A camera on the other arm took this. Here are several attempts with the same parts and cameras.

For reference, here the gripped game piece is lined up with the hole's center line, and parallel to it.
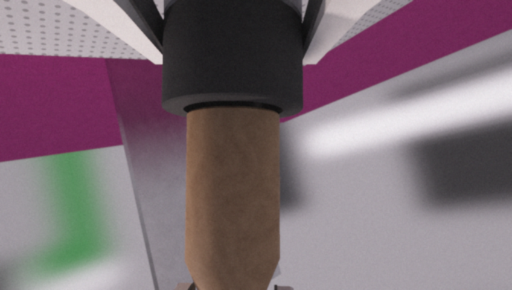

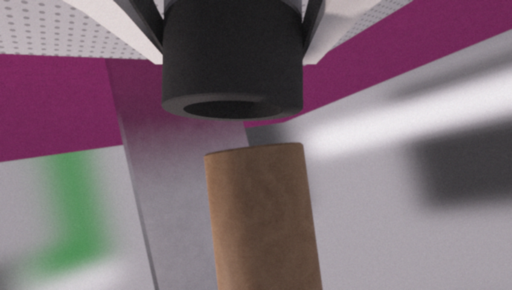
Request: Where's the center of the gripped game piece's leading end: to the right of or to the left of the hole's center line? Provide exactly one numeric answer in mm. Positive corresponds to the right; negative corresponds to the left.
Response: 5.0

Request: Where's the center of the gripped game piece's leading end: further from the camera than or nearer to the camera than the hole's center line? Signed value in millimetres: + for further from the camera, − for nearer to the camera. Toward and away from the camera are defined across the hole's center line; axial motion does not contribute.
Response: -5.3

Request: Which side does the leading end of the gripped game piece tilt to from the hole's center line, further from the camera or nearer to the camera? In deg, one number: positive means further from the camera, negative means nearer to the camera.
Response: 1

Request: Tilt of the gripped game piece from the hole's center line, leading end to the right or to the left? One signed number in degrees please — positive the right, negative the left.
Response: -7

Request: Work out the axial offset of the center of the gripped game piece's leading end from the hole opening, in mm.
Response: 10.3
